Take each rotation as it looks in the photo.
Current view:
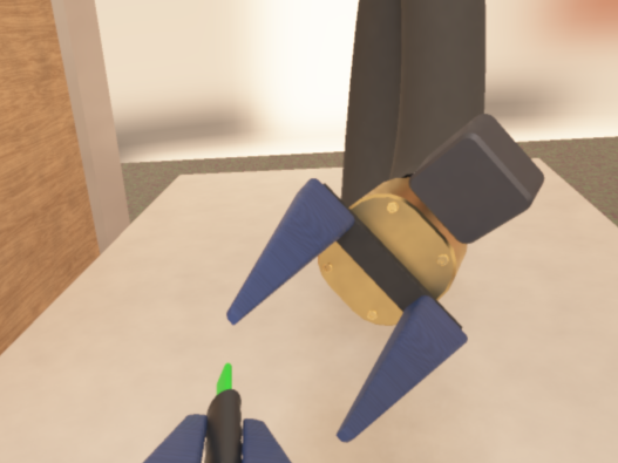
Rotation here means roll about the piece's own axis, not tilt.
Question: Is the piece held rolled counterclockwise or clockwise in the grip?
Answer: clockwise
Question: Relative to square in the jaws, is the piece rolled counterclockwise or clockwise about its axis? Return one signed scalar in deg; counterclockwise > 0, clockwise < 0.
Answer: -16
